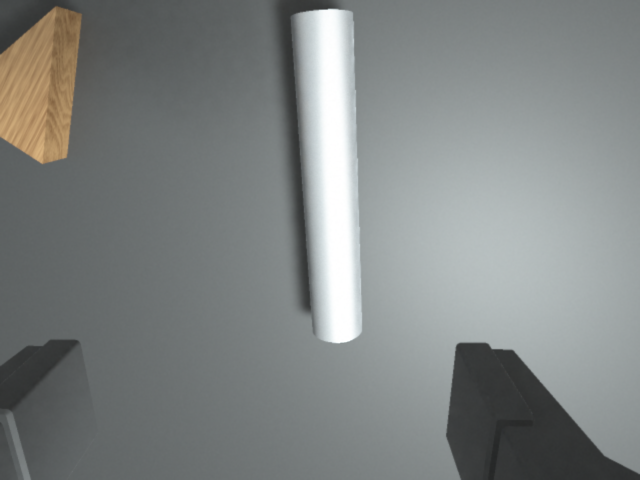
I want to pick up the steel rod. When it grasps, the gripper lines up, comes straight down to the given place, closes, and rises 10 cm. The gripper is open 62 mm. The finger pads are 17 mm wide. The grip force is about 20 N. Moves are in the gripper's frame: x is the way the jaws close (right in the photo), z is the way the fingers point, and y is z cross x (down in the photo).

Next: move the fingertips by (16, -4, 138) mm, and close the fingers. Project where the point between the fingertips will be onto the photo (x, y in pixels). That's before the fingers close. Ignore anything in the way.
(341, 191)

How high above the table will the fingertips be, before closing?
10 mm

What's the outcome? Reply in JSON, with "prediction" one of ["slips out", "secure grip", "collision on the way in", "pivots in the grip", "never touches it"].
{"prediction": "secure grip"}

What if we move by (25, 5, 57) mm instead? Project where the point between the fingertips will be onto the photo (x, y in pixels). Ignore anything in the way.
(377, 280)

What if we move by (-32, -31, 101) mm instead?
(212, 139)

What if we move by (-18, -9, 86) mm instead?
(246, 209)

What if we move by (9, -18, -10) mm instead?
(321, 326)

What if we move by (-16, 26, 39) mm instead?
(234, 376)

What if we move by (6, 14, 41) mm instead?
(312, 337)

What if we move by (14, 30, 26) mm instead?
(343, 423)

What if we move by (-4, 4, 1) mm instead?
(246, 406)
